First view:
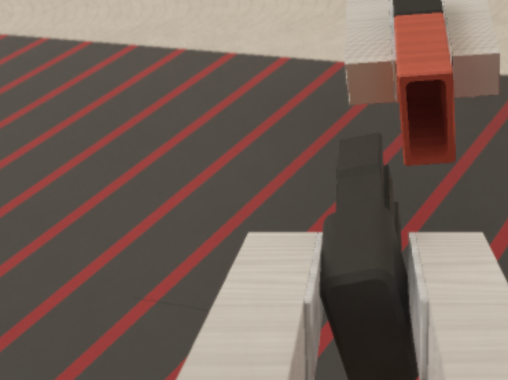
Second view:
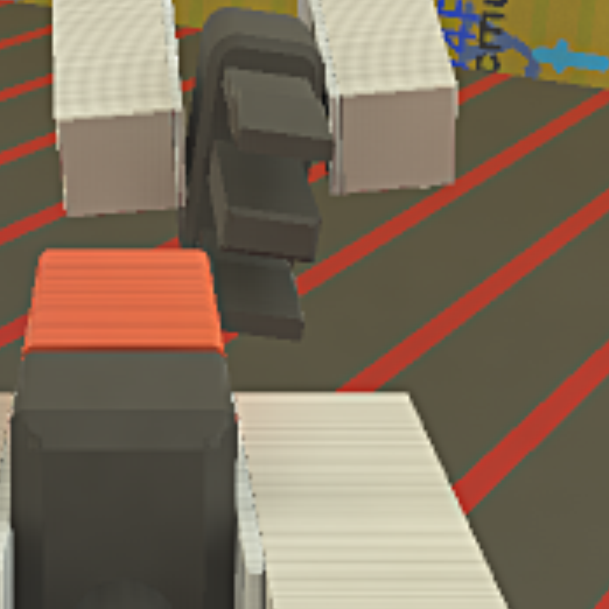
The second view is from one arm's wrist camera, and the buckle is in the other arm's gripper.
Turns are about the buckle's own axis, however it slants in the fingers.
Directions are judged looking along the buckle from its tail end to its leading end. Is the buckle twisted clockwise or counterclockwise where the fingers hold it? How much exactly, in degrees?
13° counterclockwise
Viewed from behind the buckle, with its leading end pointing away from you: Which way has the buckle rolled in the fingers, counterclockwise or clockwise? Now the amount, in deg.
13° counterclockwise
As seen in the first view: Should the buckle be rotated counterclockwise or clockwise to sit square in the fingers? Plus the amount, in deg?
13° clockwise
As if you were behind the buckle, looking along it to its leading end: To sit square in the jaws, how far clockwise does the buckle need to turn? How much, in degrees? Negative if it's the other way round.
13
